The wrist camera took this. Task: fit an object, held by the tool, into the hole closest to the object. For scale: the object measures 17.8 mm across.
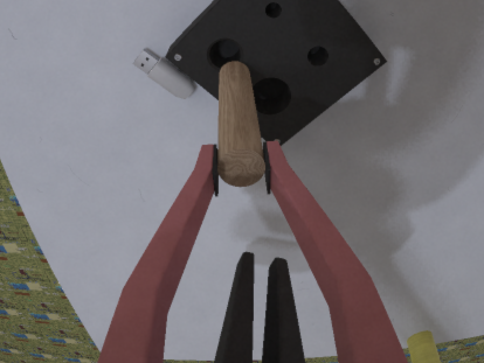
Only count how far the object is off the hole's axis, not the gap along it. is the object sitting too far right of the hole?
yes
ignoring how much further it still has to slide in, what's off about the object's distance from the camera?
it's too far
